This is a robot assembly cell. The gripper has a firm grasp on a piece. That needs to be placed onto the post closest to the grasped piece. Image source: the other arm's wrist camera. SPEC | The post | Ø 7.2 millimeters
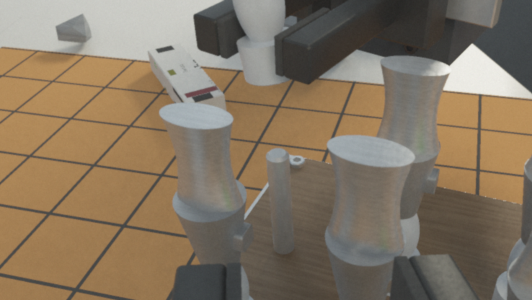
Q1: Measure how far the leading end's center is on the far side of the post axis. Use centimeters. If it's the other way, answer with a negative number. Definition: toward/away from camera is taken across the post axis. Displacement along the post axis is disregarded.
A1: -0.1
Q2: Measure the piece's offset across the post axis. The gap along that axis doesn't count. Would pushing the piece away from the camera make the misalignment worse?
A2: No
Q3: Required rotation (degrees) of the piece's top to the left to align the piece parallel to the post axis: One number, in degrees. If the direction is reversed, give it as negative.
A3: -7
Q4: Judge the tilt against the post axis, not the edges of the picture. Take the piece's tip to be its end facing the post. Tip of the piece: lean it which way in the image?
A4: Left
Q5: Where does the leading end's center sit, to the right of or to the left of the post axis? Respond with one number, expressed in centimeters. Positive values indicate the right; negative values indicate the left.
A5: 0.1
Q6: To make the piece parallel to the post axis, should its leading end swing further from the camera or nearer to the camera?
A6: further
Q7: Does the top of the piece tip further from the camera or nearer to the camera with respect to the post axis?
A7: further
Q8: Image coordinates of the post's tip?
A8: [277, 152]
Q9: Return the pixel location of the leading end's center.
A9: [273, 74]
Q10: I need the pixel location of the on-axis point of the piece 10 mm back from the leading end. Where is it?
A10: [266, 39]
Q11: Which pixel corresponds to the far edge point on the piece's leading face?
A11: [273, 64]
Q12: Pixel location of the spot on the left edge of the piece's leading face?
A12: [245, 79]
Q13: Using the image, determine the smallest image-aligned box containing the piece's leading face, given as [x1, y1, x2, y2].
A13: [245, 62, 302, 86]
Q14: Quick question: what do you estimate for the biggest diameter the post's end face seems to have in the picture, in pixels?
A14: 17
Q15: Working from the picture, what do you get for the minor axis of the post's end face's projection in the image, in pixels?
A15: 10
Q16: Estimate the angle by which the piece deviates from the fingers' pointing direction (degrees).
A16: 90
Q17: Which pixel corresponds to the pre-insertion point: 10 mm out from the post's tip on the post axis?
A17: [275, 125]
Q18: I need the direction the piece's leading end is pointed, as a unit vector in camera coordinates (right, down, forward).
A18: [0.16, 0.83, 0.53]
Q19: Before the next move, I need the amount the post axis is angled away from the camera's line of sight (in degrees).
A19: 55
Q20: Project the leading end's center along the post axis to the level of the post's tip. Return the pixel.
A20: [279, 155]
